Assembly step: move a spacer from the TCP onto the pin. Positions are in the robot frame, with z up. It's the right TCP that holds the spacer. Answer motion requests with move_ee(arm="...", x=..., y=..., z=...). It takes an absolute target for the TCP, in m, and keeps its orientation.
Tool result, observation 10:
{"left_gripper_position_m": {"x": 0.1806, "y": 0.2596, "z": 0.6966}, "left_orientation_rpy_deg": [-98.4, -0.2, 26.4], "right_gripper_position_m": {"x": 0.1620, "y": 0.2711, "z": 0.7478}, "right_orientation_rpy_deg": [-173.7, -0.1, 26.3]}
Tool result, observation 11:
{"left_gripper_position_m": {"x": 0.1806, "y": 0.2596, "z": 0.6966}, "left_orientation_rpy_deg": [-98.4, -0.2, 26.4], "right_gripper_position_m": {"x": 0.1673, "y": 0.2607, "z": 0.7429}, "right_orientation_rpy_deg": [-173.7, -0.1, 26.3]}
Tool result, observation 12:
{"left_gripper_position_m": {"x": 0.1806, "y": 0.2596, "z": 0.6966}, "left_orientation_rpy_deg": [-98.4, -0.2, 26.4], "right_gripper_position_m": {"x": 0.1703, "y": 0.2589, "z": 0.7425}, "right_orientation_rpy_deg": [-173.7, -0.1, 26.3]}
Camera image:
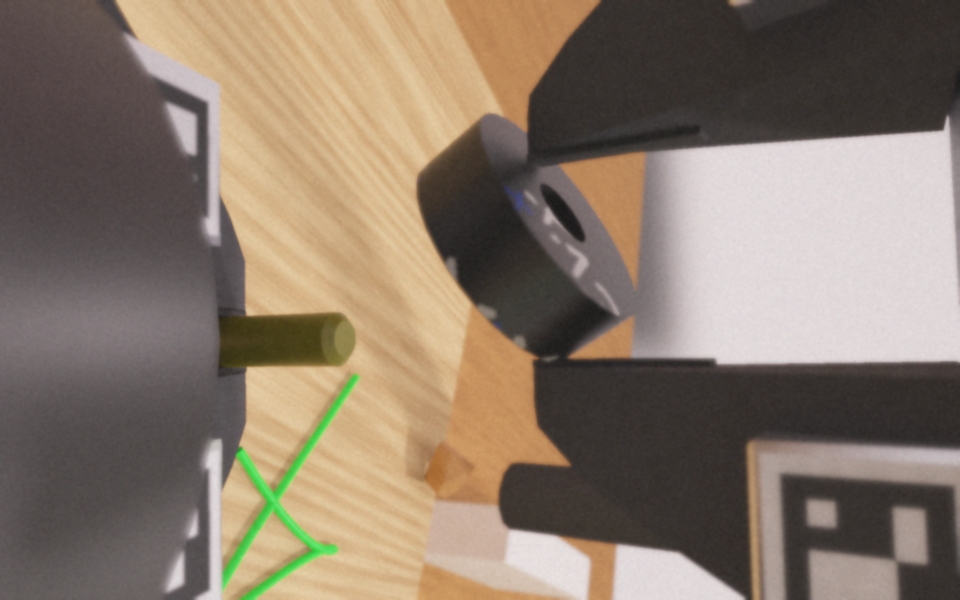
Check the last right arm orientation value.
[-173.7, -0.1, 26.3]
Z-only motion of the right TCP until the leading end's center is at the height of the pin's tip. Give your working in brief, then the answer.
Now at {"x": 0.1703, "y": 0.2589, "z": 0.7425}
Move by {"x": 0.0000, "y": 0.0000, "z": -0.0179}
x: 0.1703 + 0.0000 = 0.1703
y: 0.2589 + 0.0000 = 0.2589
z: 0.7425 - 0.0179 = 0.7246
Answer: move_ee(arm="right", x=0.1703, y=0.2589, z=0.7246)
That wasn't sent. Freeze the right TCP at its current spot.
move_ee(arm="right", x=0.1703, y=0.2589, z=0.7425)
